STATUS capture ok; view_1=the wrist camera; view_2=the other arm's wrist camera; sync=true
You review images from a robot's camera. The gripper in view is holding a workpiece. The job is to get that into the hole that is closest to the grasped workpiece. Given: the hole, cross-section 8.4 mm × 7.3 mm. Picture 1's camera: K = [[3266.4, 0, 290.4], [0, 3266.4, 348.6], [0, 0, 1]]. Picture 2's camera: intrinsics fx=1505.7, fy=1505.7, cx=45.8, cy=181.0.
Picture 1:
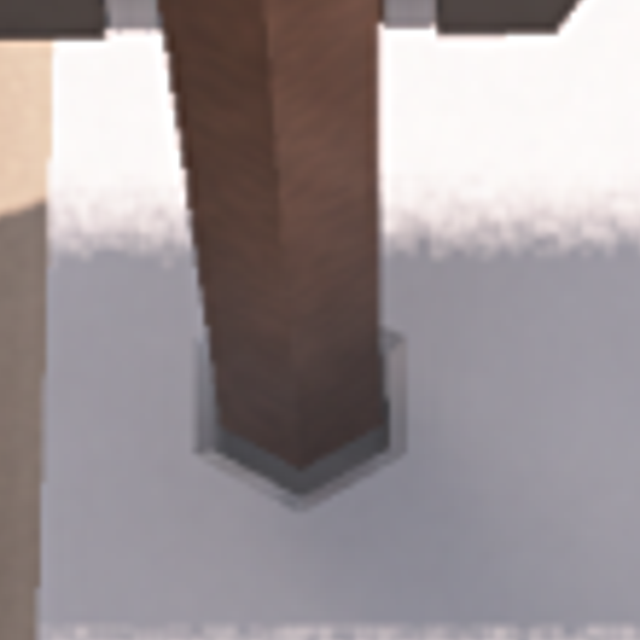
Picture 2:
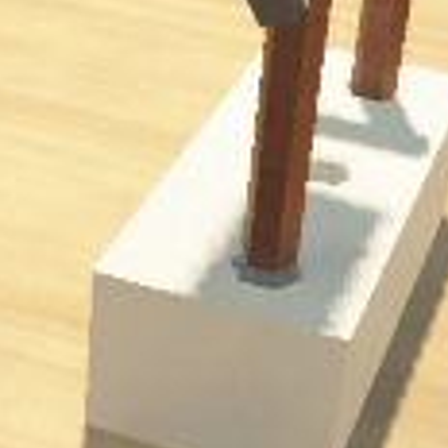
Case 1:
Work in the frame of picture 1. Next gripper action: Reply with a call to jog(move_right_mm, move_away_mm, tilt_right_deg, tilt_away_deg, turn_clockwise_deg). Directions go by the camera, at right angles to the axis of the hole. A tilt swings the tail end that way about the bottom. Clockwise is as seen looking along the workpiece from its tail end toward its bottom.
jog(-0.1, 0.0, 0, 0, 0)
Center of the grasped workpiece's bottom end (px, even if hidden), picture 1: (301, 385)
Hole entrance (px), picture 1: (300, 396)
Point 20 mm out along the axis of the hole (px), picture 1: (287, 216)
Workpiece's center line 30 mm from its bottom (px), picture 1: (279, 82)
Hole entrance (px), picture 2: (266, 268)
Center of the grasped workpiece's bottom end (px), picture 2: (268, 259)
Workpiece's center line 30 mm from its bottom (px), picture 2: (293, 51)
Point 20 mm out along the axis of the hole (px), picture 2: (283, 134)
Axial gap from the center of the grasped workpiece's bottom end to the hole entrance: 1.5 mm
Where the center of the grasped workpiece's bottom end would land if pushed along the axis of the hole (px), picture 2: (267, 268)
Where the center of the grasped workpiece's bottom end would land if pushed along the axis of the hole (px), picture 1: (302, 396)
